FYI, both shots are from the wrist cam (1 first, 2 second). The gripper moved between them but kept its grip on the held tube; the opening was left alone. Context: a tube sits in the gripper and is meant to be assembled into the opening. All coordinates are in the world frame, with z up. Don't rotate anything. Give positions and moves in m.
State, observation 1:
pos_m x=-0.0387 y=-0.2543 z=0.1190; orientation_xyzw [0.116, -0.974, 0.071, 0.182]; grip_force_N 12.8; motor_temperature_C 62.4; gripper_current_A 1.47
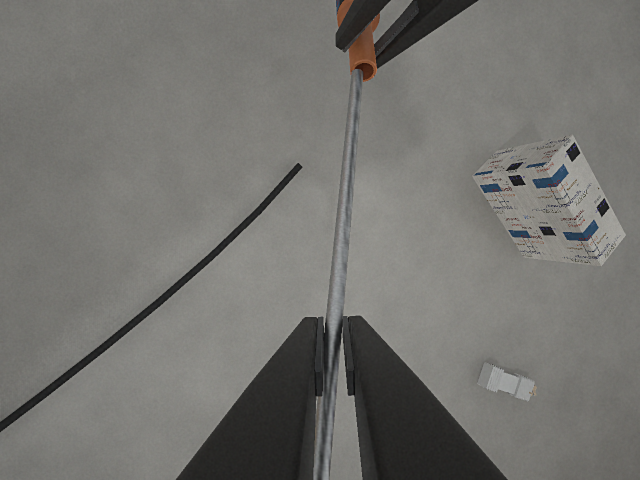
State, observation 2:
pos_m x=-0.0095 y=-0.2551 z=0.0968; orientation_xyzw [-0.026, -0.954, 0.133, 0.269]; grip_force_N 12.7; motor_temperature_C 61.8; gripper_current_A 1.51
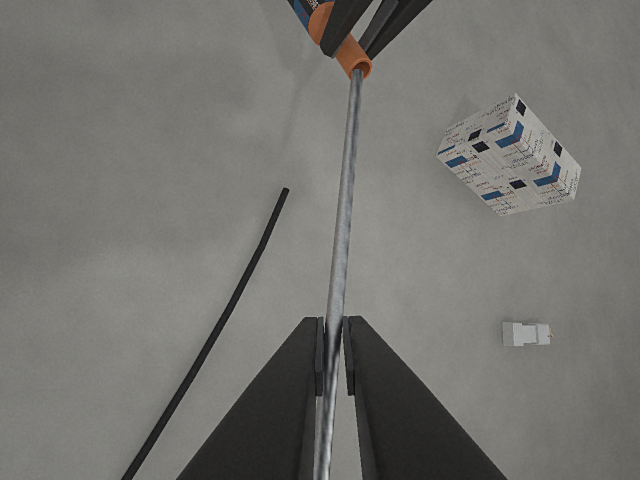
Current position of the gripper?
x=-0.0095 y=-0.2551 z=0.0968

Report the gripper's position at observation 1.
x=-0.0387 y=-0.2543 z=0.1190
